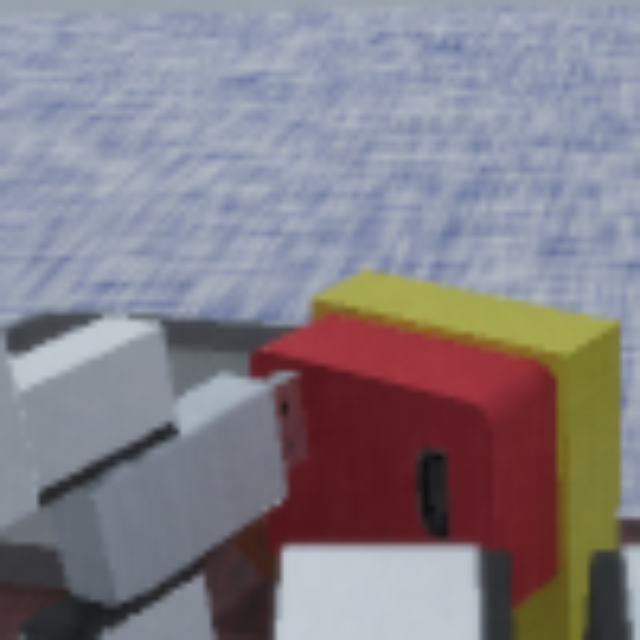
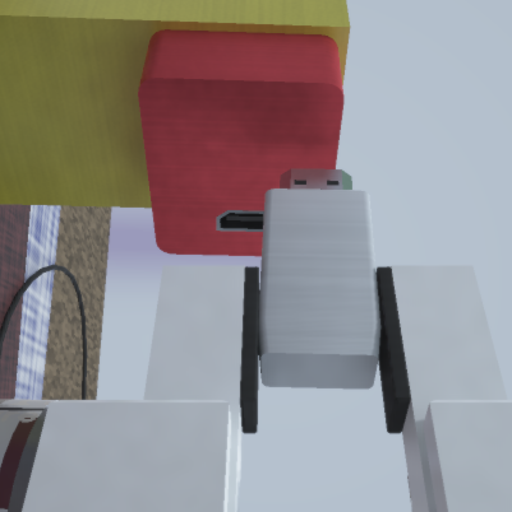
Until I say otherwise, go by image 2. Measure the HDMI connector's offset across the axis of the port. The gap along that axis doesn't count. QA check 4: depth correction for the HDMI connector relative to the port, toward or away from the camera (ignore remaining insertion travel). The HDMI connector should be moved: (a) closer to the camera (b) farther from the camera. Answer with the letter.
b
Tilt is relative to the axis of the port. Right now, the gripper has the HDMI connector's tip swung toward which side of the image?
Right
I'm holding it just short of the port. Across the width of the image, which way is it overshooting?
To the right.
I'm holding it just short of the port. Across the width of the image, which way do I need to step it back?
To the left.
